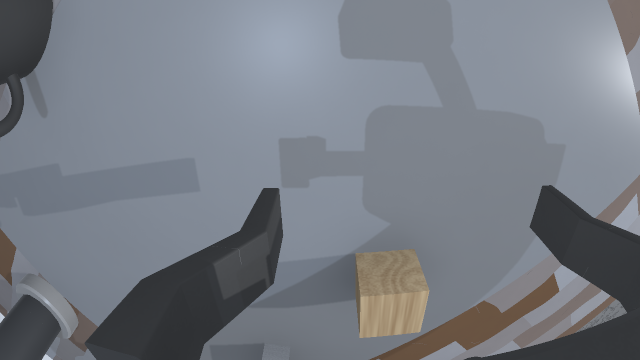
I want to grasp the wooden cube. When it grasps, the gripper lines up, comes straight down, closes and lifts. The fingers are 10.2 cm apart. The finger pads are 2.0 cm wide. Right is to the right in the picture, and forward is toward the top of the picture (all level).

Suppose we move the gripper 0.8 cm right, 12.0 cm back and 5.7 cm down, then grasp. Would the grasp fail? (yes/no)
no

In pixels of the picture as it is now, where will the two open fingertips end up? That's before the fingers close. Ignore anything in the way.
(313, 313) and (448, 306)
